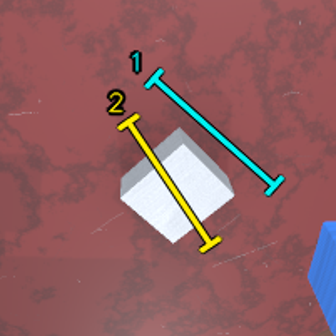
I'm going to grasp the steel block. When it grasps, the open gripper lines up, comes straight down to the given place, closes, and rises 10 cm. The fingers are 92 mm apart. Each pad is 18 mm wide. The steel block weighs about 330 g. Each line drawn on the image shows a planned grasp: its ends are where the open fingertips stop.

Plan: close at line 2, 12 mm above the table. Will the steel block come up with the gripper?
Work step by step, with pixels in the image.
Open fingertips: (128, 122) and (210, 244)
Way in: clear.
The fingers overlap it by 11 mm from their tips.
Width at the pads: 46 mm
Once gripped, the pads press on it about 10° from head-on.
Weight: about 330 g
Center of mass: (176, 186), 2 mm horizontally from the middle of where it's gripped
The pads can hold that.
Answer: Yes.
